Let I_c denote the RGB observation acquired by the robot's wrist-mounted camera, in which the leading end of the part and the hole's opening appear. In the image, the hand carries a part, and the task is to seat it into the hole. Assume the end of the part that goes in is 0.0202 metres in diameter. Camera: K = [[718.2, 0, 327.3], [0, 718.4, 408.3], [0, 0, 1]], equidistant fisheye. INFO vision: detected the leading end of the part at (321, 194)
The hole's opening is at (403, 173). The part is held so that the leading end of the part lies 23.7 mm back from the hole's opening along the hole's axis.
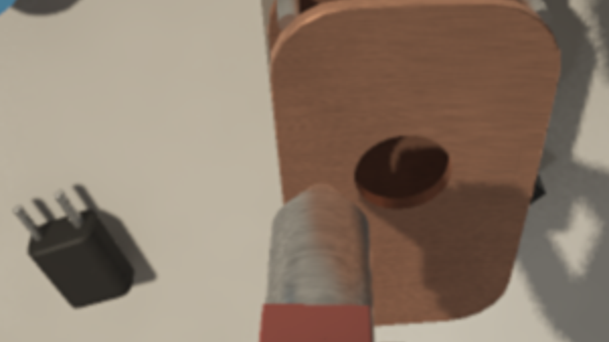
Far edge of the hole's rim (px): (407, 208)
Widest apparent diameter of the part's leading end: 29 px
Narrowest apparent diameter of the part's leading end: 22 px
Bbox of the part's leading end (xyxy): [306, 183, 335, 205]

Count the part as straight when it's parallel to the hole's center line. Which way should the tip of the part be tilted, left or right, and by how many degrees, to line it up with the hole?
Left, 4 degrees

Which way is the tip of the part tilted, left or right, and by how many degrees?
Right, 4 degrees
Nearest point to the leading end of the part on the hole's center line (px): (417, 239)
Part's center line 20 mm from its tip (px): (320, 257)
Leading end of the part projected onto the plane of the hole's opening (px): (314, 129)

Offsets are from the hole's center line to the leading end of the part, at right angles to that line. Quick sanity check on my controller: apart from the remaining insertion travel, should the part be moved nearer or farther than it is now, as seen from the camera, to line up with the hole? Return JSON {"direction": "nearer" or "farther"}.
{"direction": "farther"}

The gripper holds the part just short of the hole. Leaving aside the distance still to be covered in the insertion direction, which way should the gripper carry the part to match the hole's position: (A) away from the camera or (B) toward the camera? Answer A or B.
A

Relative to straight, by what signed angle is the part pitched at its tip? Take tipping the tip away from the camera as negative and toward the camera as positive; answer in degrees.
-5°
